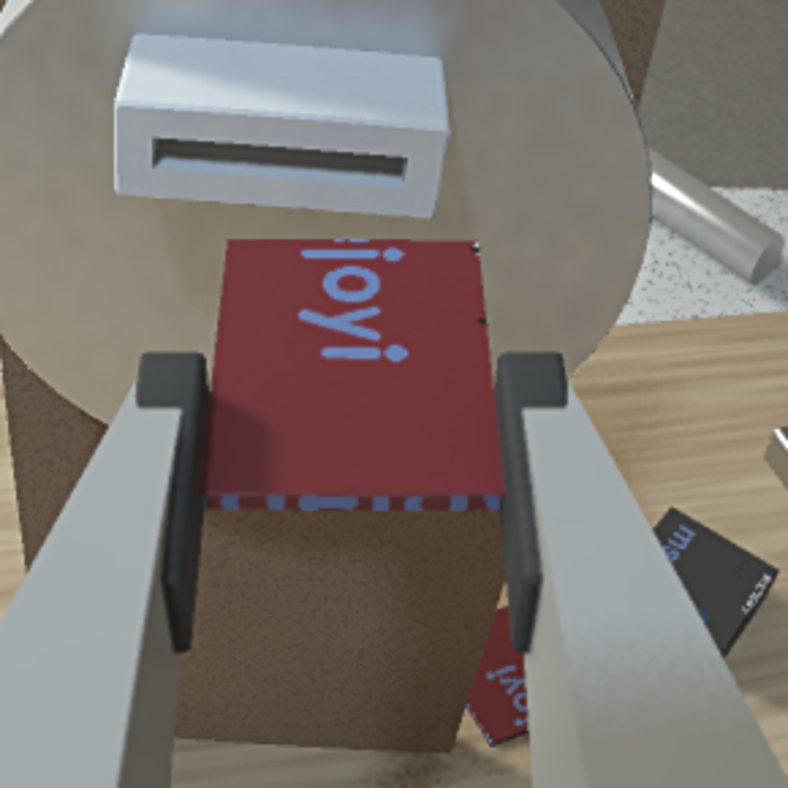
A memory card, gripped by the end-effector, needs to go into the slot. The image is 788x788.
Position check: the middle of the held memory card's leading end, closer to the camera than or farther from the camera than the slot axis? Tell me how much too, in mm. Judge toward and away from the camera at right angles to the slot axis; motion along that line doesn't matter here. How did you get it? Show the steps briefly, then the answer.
Leading end at (352, 246), slot at (278, 162)
Gap along the axis ≈ 10.2 mm
Pushed straight in, it lands at (352, 184)
Its miss has a component of 19.4 px farther from the camera
Scale that way ≈ 8.04 px/mm
Offset = 19.4 / 8.04 = 2.4 mm
Answer: Farther, 2.4 mm
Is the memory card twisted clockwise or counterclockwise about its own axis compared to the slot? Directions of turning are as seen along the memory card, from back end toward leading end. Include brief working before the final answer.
Across its leading end, its midline runs from (228, 246) to (477, 247)
Matched to the slot, that would run from (228, 237) to (475, 256)
So it's rolled about 6° counterclockwise
Answer: Counterclockwise
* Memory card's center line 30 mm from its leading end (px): (351, 484)
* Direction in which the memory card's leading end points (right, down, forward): [0.00, -0.66, 0.75]
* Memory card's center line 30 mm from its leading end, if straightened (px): (352, 481)
